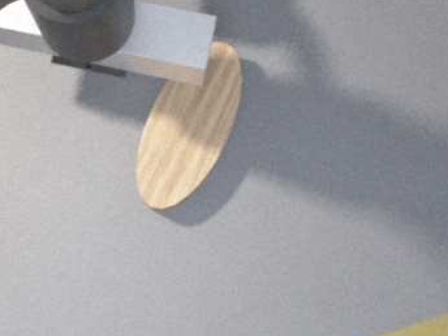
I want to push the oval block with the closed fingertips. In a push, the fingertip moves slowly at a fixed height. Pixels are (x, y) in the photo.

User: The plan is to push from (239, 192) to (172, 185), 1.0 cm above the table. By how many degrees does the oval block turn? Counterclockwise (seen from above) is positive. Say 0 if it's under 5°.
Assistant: -25
